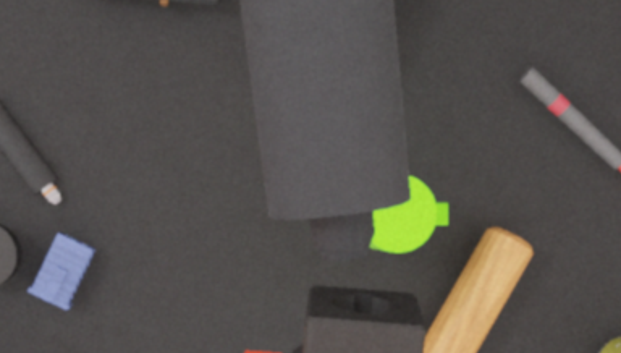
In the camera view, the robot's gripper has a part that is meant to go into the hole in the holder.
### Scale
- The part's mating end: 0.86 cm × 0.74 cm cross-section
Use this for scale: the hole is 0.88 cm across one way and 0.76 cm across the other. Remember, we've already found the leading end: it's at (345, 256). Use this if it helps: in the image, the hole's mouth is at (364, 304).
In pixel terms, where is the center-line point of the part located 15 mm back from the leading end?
(331, 125)
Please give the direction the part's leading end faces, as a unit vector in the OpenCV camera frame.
[0.13, 0.95, 0.28]
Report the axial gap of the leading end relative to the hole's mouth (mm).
4.8
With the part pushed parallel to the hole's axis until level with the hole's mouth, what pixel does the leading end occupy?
(342, 296)
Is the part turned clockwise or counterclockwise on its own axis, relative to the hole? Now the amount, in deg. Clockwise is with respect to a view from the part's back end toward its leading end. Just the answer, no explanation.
3° clockwise
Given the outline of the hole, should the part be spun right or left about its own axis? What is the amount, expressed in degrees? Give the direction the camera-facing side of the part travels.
3° right
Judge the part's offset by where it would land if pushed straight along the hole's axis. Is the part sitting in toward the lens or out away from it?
out
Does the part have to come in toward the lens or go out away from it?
in
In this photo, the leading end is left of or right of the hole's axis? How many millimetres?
2.7 mm left
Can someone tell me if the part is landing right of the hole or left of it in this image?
It's landing left of it.
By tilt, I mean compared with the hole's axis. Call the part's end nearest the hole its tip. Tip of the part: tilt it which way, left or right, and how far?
11° to the left
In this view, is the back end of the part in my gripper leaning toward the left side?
Yes
